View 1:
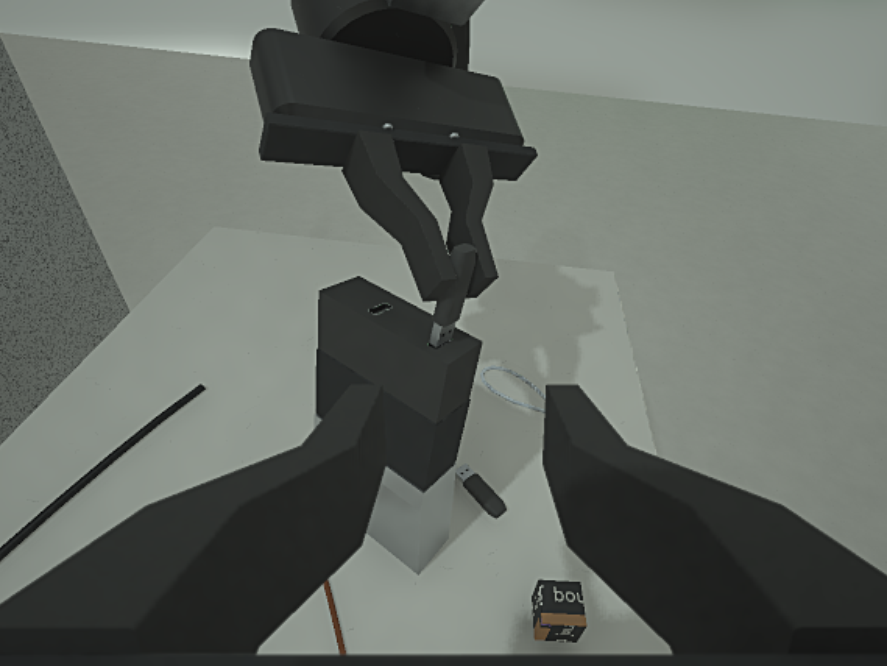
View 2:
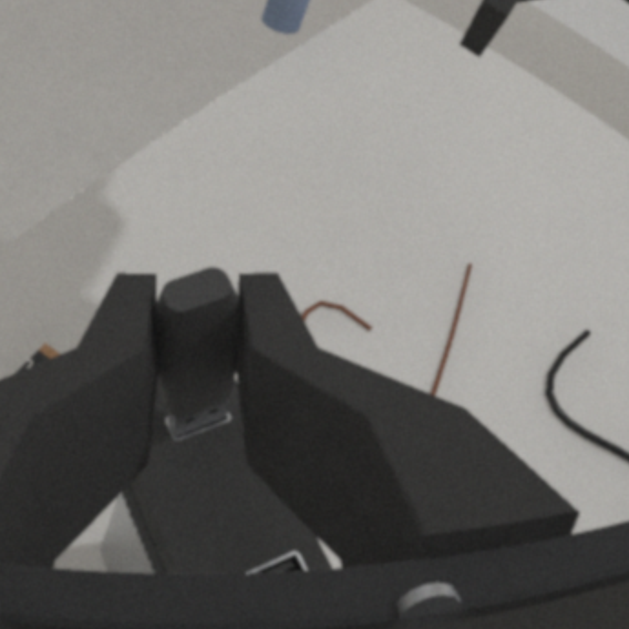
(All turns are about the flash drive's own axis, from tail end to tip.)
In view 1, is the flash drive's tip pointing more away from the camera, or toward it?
Away
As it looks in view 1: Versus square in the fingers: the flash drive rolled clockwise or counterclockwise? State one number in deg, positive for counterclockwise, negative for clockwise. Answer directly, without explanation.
23.2
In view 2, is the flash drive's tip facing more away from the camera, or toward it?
Away
